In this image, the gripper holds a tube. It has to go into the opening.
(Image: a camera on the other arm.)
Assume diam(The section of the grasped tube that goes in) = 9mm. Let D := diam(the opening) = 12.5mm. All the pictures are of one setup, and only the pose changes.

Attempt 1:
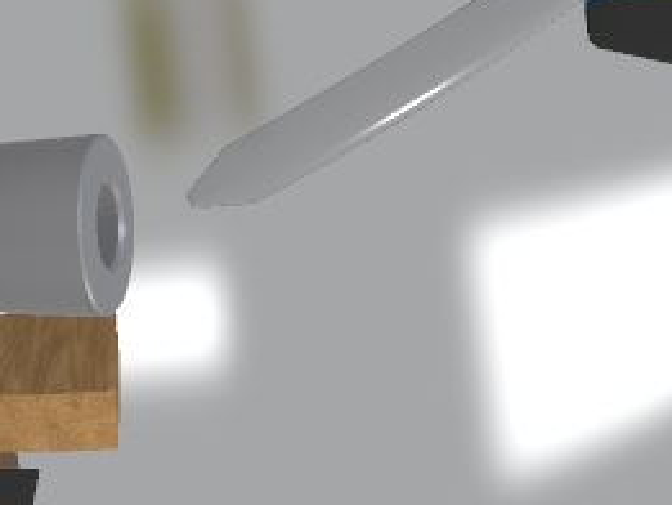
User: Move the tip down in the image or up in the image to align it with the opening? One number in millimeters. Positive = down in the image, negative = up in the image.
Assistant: 2.9
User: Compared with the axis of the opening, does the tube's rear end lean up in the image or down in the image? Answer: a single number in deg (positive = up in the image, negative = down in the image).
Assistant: 23
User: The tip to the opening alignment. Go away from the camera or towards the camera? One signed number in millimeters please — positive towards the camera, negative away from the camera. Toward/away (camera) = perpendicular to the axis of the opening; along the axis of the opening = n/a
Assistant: 0.3
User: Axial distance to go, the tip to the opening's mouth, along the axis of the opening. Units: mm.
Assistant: 11.8 mm

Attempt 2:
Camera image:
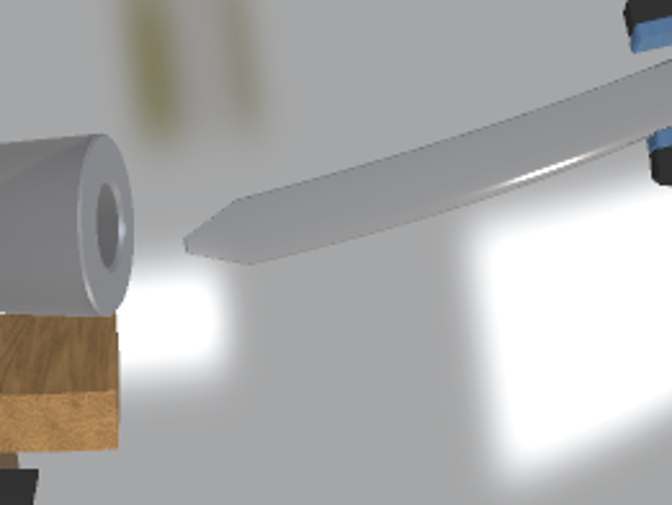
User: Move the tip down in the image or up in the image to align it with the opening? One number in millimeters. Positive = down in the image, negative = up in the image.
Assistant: -3.4
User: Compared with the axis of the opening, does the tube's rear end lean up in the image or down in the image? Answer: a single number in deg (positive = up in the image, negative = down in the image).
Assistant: 10
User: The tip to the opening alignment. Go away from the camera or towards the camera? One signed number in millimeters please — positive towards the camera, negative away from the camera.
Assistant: -2.8
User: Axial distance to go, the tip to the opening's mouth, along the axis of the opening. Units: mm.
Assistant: 11.6 mm

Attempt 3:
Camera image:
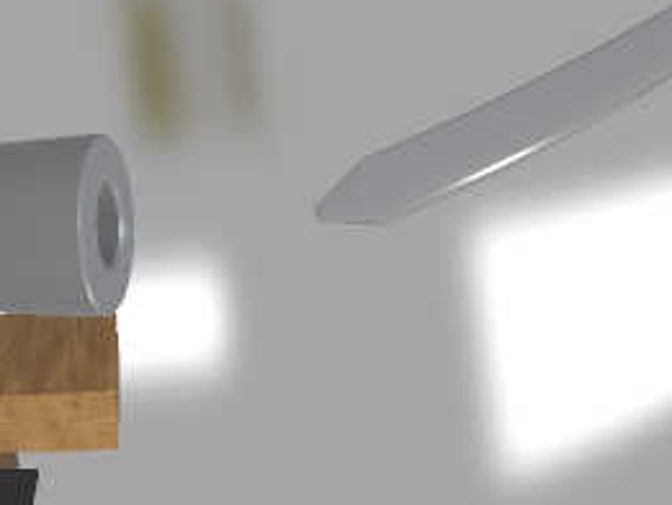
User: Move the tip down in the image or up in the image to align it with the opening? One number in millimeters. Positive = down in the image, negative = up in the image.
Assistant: -0.2
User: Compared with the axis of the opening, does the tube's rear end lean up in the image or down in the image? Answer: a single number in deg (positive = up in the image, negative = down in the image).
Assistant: 16
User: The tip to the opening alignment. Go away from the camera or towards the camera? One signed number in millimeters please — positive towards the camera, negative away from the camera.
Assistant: -4.8
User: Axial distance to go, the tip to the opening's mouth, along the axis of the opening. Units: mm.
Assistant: 29.8 mm

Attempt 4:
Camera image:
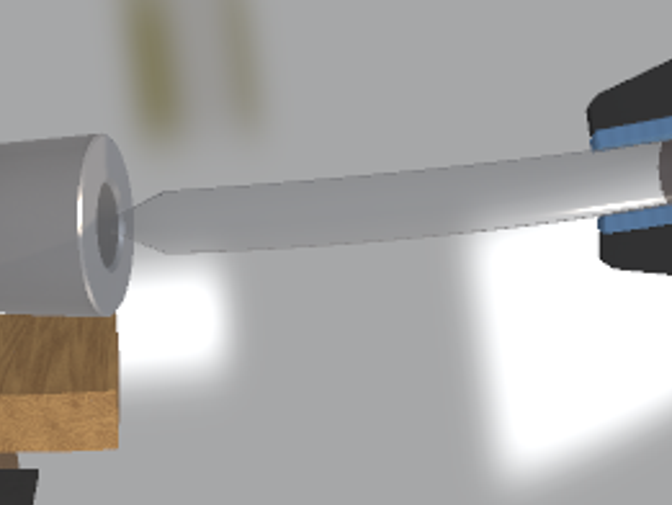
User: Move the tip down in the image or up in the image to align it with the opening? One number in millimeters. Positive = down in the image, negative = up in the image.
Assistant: 0.0
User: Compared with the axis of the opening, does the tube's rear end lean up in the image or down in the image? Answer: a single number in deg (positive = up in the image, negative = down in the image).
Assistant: 0
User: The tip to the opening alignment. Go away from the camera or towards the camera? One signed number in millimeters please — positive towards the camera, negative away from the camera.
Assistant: 0.0
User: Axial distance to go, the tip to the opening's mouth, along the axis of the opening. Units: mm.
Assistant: 0.1 mm

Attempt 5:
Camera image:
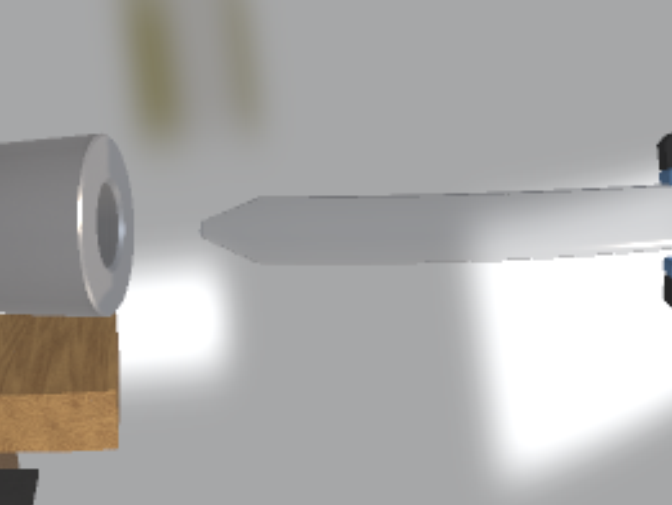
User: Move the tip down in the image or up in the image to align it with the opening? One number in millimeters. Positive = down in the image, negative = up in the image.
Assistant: -1.2
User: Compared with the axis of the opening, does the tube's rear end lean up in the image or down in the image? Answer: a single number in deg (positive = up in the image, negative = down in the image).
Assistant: -4
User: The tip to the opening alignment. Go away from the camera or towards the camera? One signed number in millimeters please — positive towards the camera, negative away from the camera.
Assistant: -0.8
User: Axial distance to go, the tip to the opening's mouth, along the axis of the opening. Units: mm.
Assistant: 13.5 mm

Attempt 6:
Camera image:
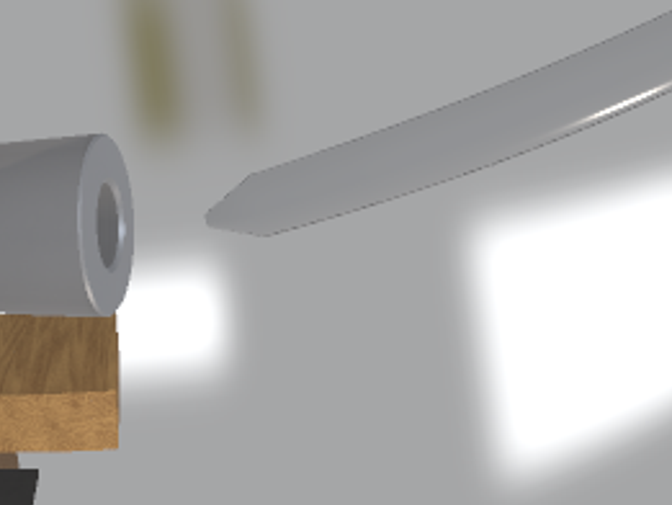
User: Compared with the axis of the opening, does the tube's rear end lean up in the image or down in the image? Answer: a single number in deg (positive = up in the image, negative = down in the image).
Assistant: 11
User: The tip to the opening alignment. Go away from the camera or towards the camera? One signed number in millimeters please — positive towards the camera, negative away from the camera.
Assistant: 3.0
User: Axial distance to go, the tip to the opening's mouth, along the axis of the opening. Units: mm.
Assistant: 14.0 mm

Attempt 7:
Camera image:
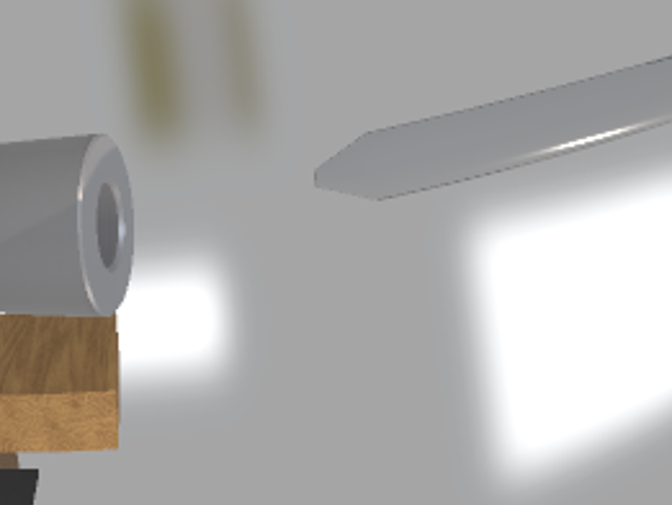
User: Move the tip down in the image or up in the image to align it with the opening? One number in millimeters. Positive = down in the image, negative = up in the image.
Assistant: 4.5
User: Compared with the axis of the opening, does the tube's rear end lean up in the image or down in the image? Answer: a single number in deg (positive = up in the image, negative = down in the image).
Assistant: 7
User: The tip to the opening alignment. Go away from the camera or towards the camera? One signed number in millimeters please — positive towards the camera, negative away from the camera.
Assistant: -2.7
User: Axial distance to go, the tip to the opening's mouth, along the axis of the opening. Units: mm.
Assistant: 29.8 mm

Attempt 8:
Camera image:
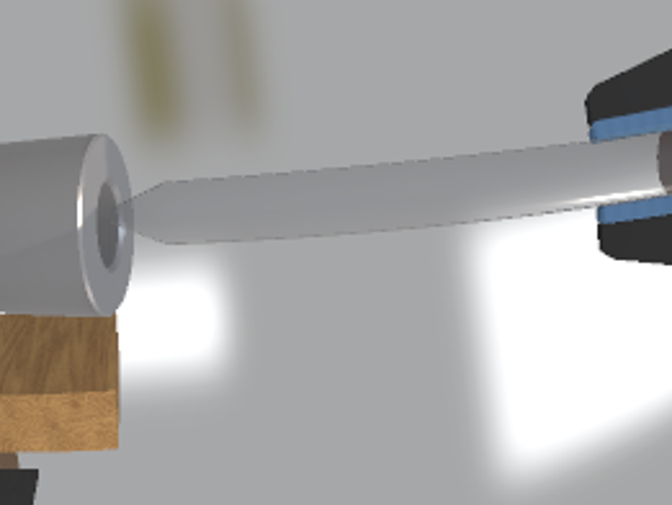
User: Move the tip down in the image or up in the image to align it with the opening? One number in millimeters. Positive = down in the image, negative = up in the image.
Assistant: 1.3
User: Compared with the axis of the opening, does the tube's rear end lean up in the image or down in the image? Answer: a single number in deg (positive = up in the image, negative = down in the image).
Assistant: 0
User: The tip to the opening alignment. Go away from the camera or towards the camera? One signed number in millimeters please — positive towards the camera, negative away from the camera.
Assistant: 0.1
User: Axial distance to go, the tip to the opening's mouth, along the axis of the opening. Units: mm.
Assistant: 0.2 mm
